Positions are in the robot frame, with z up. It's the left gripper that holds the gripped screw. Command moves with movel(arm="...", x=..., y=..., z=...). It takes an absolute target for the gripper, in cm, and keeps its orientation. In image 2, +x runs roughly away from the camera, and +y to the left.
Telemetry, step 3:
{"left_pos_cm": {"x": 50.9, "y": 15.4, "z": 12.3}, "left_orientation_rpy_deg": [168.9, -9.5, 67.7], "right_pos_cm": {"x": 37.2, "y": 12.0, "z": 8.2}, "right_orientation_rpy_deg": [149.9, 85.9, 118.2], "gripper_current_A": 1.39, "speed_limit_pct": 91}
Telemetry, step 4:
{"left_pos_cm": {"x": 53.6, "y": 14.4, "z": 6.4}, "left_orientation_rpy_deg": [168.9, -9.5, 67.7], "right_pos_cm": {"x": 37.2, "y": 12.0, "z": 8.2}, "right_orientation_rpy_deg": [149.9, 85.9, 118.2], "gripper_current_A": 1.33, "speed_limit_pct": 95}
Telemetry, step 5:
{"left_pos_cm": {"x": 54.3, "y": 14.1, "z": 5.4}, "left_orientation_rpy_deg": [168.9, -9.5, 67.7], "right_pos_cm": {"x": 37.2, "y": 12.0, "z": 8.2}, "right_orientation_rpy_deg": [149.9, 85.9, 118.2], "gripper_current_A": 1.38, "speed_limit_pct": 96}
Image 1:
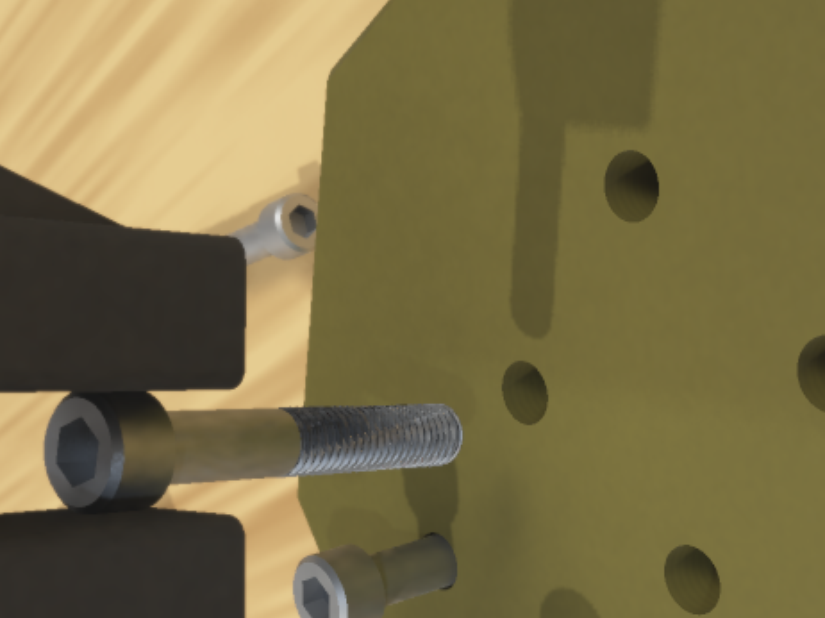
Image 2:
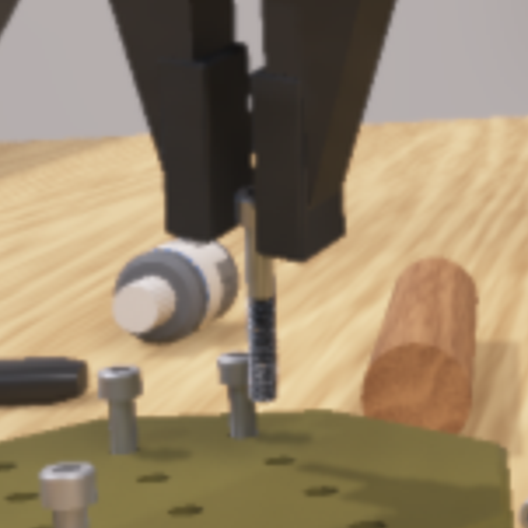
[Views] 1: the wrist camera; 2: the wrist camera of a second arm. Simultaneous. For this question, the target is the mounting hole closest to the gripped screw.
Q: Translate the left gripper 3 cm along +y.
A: movel(arm="left", x=54.3, y=17.1, z=5.4)
